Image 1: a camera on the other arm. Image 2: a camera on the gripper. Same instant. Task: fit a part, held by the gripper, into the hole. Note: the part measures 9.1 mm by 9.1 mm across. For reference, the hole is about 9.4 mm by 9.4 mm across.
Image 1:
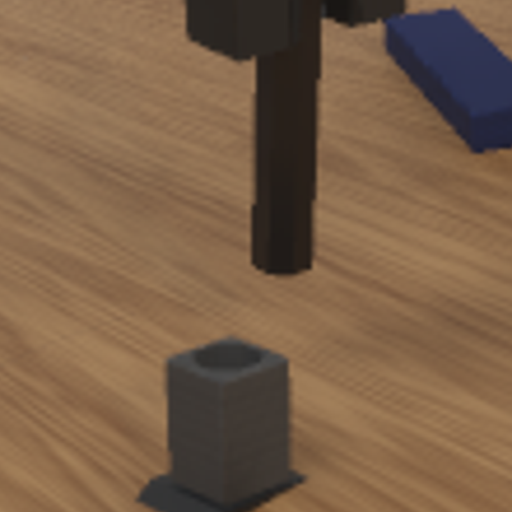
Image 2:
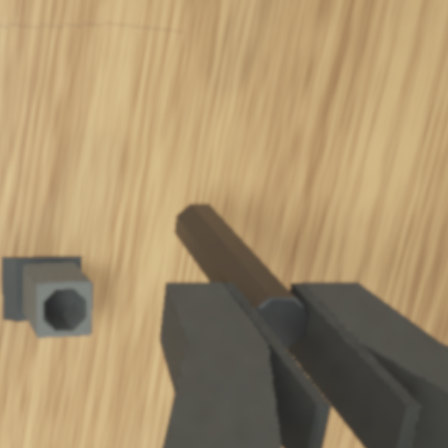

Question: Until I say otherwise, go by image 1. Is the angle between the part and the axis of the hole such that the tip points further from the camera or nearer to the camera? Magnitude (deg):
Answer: 10° further
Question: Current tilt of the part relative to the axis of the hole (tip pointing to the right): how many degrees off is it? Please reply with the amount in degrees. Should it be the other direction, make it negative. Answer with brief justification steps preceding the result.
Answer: Tip at (282, 262)
30 mm back along its center line: (287, 76)
If it were straight, that would be at (278, 65)
The difference has a component of 8.9 px to the right
At about 6.98 px/mm, that's 8.9 / 6.98 = 1.3 mm
Its tail end leans asin(1.3 / 30) = 2° that way, so its tip points to the left
=> -2
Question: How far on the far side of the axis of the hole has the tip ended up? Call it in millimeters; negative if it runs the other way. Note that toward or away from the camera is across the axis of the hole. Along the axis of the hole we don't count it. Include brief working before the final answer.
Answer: Image 1: tip at (282, 262), hole at (226, 357)
Image 2: tip at (196, 223), hole at (64, 310)
Let g be the gap along the axis, d the offset away from image 1's camera, and s the offset to the right in image 1
s ≈ 8.2 mm
In image 1 it looks 13.8 mm out along the axis: 0.93 g + 0.36 d - 0.01 s = 13.8
In image 2 it looks 32.5 mm across the axis (right is positive): 0.97 d + 0.24 s = 32.5
Solving: g = 2.7 mm, d = 31.5 mm
=> 31.5
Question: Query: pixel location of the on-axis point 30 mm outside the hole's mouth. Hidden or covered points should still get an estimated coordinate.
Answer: (220, 139)
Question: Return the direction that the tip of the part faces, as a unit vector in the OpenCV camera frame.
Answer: [-0.04, 0.88, 0.48]
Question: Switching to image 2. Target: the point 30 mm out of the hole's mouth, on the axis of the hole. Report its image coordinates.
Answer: (99, 357)
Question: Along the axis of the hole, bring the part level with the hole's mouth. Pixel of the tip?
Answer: (192, 221)
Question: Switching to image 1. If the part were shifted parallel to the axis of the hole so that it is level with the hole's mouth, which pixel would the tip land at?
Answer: (282, 279)
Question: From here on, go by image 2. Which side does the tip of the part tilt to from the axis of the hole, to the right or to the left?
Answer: right
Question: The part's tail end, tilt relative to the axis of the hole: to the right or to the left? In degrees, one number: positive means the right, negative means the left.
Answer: -4
